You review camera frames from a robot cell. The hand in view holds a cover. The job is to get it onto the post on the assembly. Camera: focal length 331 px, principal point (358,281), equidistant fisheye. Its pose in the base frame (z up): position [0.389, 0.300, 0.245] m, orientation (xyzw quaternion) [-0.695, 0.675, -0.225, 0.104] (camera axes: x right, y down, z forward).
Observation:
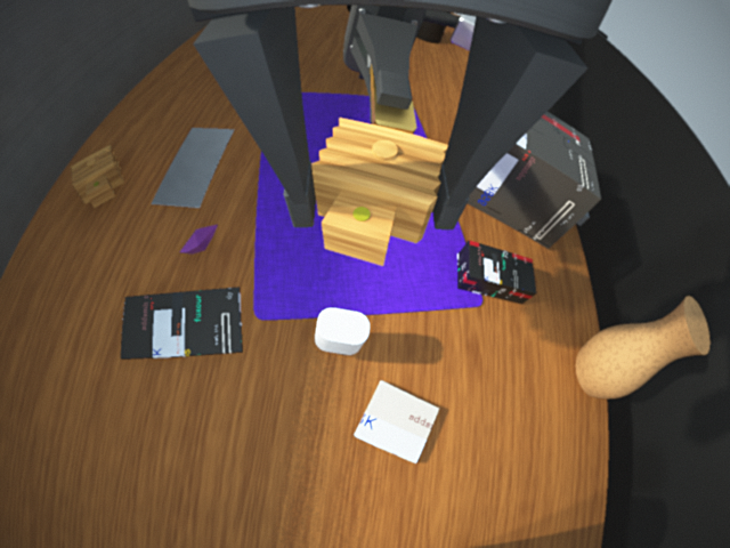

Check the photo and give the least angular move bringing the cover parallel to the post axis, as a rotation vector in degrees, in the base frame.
[-2, 0, 18]
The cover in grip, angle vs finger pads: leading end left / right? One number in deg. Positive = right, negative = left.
18
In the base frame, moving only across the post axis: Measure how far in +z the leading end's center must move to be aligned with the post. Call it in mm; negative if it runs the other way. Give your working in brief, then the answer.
Move right ≈ -0.7 mm, along [-0.03, -0.95, 0.32]
Move away from the camera ≈ 2.0 mm, along [0.10, -0.32, -0.94]
z: -0.7 × 0.32 + 2.0 × -0.94 = -2.1 mm
Final answer: -2.1
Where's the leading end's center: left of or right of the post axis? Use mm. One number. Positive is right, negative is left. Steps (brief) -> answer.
Leading end at (396,138), post at (394,129)
Gap along the axis ≈ 8.5 mm
Pushed straight on, it lands at (395,127)
Its miss has a component of 1.3 px right
Scale that way ≈ 1.87 px/mm
Offset = 1.3 / 1.87 = 0.7 mm
Final answer: 0.7
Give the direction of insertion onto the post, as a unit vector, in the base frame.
[0.99, 0.00, 0.10]
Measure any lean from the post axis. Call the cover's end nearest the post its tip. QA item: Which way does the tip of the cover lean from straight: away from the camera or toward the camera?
The tip leans 6° away from the camera.
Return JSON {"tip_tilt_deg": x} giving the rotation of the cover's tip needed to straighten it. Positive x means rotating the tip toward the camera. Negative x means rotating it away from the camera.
{"tip_tilt_deg": 6}
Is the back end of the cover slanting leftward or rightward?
It slants leftward.
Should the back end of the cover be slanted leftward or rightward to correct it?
It should be slanted rightward.
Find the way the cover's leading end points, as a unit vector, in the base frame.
[0.94, -0.31, 0.10]
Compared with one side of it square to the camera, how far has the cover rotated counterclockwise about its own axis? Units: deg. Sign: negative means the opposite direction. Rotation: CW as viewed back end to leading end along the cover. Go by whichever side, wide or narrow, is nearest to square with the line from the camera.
10
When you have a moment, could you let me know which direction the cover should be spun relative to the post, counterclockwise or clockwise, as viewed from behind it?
Clockwise
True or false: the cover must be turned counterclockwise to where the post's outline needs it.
False
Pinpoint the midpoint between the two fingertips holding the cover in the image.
(374,210)
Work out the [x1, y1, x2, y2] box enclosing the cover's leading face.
[371, 123, 424, 152]
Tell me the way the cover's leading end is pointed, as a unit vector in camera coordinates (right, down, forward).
[0.31, -0.87, 0.39]
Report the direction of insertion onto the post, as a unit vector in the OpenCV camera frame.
[0.01, -0.93, 0.36]
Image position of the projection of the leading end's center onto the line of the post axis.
(395,140)
